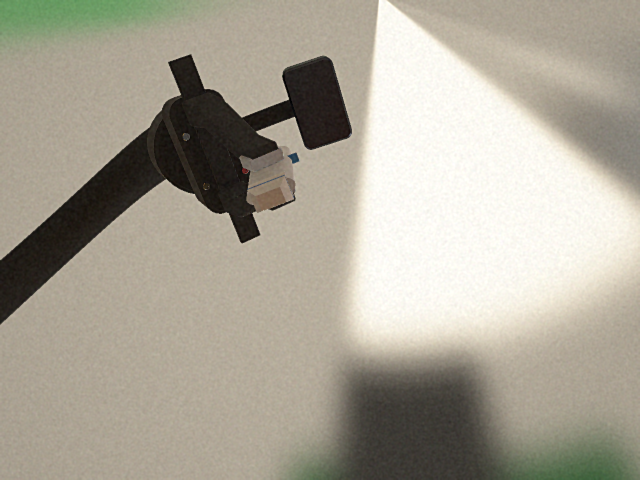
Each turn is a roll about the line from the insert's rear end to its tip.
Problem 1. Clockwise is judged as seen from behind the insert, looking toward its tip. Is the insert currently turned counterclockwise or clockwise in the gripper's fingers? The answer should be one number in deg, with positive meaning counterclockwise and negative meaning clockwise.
-2.9
